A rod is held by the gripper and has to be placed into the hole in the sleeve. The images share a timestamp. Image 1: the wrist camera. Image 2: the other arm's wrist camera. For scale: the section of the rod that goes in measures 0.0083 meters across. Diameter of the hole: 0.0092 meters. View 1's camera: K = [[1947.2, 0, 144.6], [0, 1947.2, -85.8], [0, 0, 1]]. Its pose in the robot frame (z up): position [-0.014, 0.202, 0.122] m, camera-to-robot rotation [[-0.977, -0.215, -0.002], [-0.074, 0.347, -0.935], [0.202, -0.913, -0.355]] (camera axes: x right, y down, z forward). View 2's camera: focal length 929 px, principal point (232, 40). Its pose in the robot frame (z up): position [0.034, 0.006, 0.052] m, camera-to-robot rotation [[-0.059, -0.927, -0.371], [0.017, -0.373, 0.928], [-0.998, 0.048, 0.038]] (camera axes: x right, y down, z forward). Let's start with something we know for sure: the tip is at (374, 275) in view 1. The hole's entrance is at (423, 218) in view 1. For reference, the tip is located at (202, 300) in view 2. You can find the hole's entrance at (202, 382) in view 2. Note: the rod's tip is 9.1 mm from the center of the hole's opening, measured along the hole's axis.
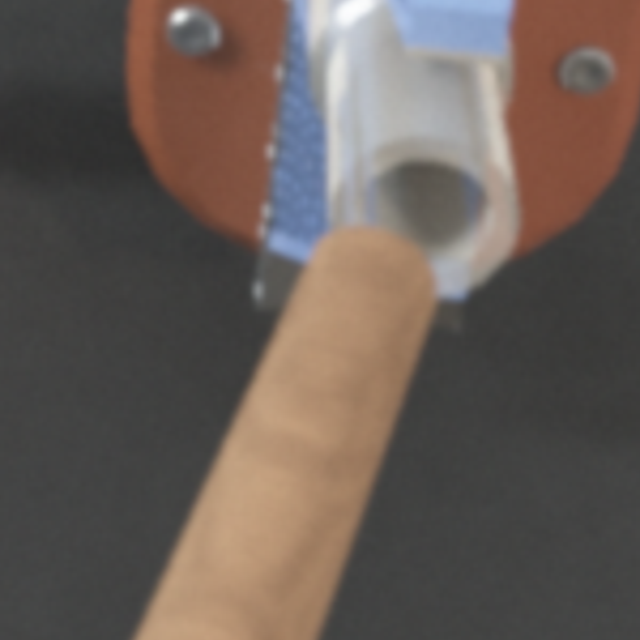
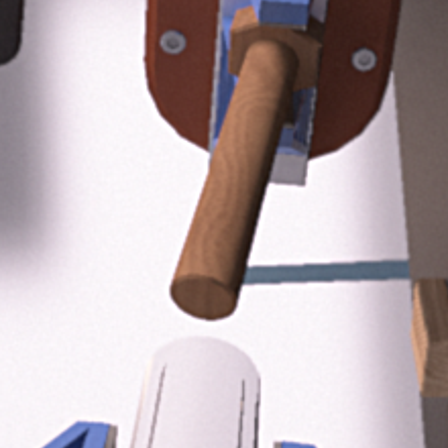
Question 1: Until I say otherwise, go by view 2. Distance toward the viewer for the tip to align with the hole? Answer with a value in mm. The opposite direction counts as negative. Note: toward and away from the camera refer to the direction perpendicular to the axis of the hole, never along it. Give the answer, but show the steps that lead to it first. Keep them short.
View 2: tip at (202, 300), hole at (202, 382)
View 1: tip at (374, 275), hole at (423, 218)
Let g be the gap along the axis, d the offset away from view 2's camera, and s the offset to the right in view 2
s ≈ -1.2 mm
In view 2 it looks 8.8 mm out along the axis: 0.68 g - 0.74 d - 0.01 s = 8.8
In view 1 it looks -3.4 mm across the axis (right is positive): 0.99 d - 0.16 s = -3.4
Solving: g = 9.0 mm, d = -3.6 mm
Final answer: -3.6
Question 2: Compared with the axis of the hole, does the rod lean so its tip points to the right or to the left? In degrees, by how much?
left, 7°
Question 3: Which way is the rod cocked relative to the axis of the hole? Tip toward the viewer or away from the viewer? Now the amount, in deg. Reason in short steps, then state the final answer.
Tip at (202, 300)
50 mm back along its center line: (277, 45)
If it were straight, that would be at (228, 108)
The difference has a component of 75.1 px toward the viewer
At about 5.65 px/mm, that's 75.1 / 5.65 = 13.3 mm
Its tail end leans asin(13.3 / 50) = 15° that way, so its tip points away from the viewer
Final answer: away, 15°
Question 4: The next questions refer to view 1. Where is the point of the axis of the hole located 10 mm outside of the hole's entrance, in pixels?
(431, 303)
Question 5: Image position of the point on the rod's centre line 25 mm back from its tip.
(255, 569)
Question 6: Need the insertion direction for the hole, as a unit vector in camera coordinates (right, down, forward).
[0.08, -0.38, 0.92]
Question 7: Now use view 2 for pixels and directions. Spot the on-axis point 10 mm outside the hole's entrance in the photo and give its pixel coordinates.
(209, 322)
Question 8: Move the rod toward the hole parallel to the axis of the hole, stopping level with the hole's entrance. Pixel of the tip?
(194, 355)
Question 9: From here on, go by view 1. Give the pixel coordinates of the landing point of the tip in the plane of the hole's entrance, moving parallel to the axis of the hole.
(371, 199)
